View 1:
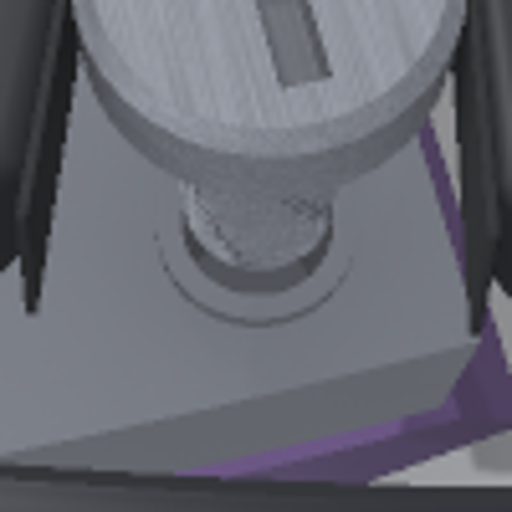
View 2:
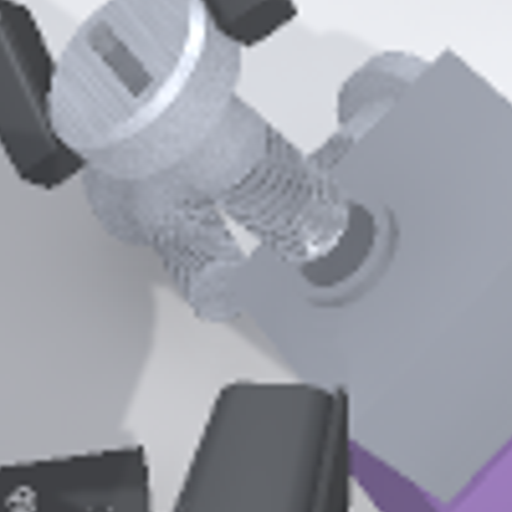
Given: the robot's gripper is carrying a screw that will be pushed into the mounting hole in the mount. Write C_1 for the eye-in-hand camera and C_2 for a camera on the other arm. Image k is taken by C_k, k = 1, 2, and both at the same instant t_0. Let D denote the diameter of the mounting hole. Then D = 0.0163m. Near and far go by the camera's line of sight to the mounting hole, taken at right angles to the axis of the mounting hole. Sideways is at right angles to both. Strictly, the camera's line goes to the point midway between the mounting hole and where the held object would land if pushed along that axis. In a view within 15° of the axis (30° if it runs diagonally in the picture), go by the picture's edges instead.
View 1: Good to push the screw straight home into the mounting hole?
Yes. It's lined up and straight, so guide it straight in.
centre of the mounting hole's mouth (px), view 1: (257, 222)
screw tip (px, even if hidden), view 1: (259, 200)
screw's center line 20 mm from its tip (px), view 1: (262, 127)
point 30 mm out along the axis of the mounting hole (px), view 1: (269, 115)
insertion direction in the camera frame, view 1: [0.02, 0.47, 0.88]
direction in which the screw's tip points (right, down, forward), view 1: [0.04, 0.47, 0.88]
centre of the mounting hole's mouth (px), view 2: (336, 244)
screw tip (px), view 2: (313, 225)
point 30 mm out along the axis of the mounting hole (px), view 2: (231, 159)
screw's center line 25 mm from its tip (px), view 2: (227, 151)
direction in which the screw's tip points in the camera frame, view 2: [0.51, 0.41, 0.75]
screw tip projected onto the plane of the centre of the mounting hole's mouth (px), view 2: (336, 244)
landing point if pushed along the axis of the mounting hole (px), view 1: (256, 222)
